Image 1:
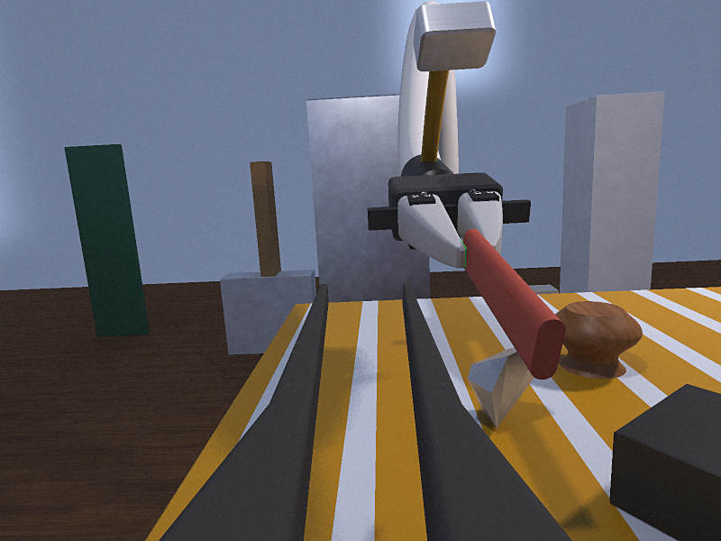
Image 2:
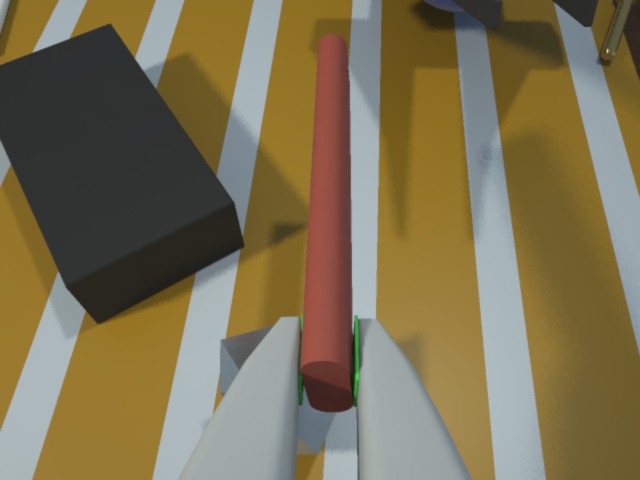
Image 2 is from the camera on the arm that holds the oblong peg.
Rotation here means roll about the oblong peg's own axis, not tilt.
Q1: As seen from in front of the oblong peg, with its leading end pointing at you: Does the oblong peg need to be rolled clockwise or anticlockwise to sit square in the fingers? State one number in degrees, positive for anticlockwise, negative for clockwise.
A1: 6.3

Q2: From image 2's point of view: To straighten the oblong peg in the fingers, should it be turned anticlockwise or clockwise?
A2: clockwise

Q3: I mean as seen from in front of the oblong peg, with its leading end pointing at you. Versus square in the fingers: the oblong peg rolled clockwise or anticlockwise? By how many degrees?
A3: 6.3° clockwise

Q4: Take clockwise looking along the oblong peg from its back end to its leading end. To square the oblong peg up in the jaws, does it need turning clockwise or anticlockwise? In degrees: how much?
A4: 6.3° clockwise

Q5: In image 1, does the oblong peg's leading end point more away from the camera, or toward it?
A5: toward
